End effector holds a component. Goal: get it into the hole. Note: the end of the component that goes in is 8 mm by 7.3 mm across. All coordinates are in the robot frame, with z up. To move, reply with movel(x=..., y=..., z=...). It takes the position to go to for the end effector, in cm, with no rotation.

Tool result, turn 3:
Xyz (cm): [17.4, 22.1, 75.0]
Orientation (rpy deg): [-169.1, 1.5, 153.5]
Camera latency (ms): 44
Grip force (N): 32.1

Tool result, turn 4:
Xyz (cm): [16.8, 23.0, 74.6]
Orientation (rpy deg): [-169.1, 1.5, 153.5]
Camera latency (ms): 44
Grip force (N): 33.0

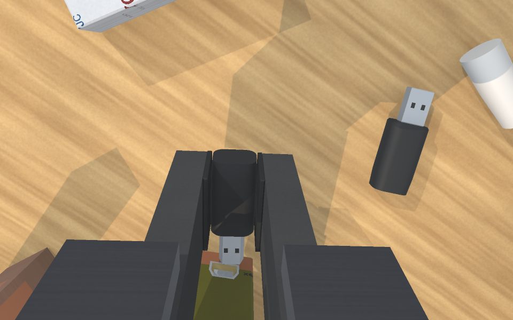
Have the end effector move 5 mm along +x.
movel(x=17.3, y=23.0, z=74.6)
